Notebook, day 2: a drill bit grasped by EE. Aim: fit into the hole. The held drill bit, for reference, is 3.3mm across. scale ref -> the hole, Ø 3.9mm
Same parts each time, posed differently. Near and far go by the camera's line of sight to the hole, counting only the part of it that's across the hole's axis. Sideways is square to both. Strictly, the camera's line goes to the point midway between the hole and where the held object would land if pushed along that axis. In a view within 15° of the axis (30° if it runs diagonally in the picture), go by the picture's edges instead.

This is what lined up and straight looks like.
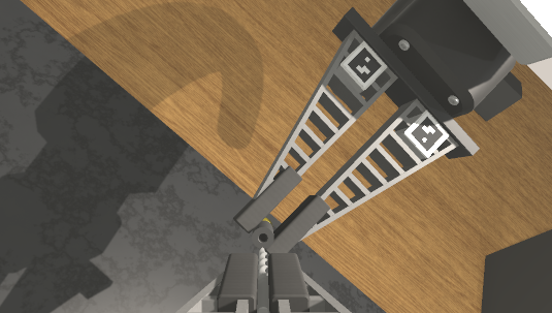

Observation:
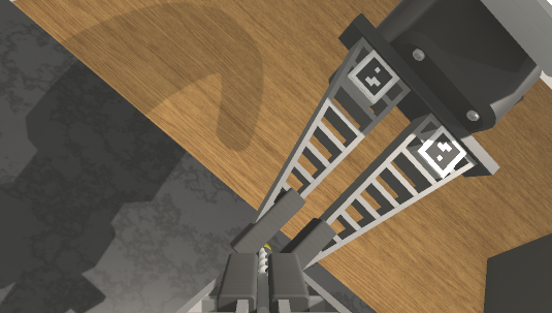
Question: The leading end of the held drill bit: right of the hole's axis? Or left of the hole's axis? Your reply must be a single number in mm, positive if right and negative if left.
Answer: 0

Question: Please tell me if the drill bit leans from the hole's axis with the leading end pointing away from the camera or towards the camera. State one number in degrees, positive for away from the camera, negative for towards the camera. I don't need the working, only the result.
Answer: 0
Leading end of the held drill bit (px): [263, 251]

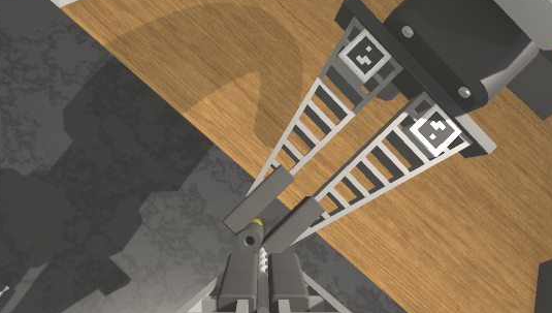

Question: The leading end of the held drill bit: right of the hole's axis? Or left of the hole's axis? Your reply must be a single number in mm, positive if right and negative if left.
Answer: 7

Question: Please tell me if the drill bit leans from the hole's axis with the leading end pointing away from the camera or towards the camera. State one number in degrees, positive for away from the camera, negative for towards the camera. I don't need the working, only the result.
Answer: 2
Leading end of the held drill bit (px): [263, 251]

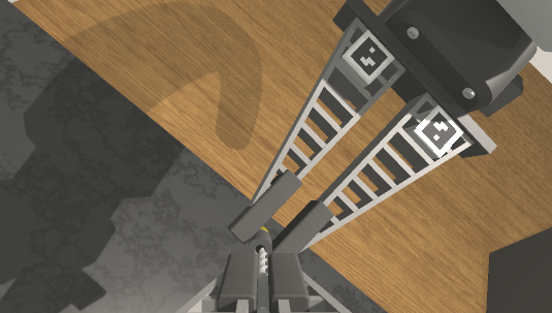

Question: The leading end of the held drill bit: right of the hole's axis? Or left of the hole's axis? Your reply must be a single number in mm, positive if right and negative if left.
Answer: 1

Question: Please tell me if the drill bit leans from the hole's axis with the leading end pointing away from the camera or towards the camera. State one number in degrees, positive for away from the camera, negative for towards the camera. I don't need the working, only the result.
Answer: 0
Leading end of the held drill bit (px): [263, 251]

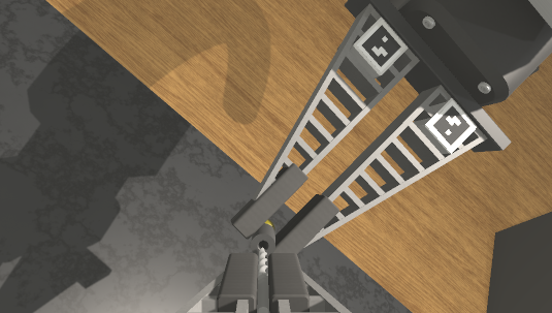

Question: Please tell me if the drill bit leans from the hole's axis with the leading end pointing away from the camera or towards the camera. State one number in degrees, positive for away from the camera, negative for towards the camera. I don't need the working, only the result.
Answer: 4
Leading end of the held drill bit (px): [263, 251]
